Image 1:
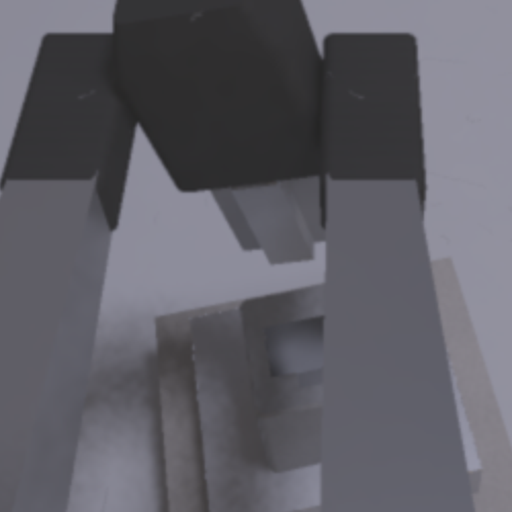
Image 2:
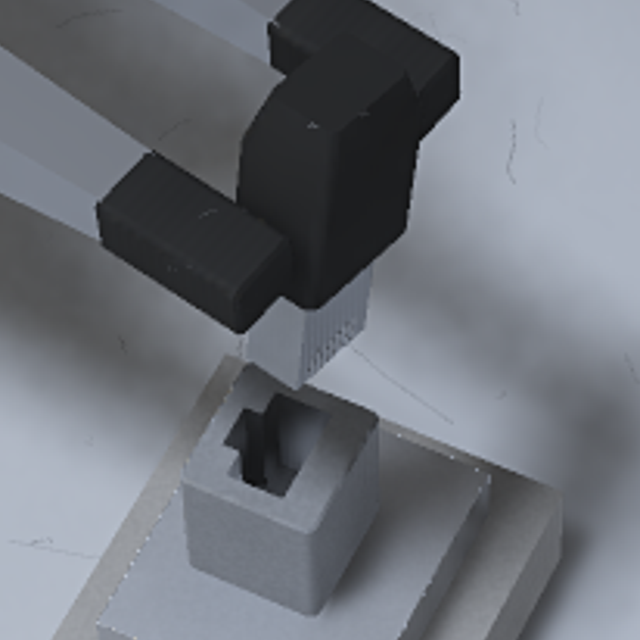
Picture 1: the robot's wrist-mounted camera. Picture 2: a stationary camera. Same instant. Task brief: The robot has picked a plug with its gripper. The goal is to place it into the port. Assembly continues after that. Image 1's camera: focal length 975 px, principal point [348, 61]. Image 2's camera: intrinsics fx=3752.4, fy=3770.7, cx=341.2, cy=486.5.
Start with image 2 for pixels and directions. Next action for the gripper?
Tilt the plug's top 7° left and 8° closer to the camera, pivoting on its tip. Twist it 12° counterclockwise, as seen from its top. Shift the plug 0.0033 m left and 0.0020 m farther from the camera. Then push it straight in.
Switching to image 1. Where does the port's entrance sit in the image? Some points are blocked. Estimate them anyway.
[312, 342]
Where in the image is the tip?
[294, 221]
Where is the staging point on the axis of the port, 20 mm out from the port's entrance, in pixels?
[301, 260]
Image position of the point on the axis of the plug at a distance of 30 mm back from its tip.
[212, 44]
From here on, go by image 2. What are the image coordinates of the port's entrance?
[279, 444]
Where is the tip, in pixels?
[305, 344]
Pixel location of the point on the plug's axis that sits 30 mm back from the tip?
[331, 140]
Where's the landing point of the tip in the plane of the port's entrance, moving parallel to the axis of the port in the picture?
[310, 458]
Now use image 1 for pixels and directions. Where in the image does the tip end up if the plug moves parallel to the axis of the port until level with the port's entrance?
[308, 315]
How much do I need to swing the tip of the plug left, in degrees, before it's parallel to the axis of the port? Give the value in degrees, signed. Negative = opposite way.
+10
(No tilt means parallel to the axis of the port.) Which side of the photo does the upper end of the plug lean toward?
The left.
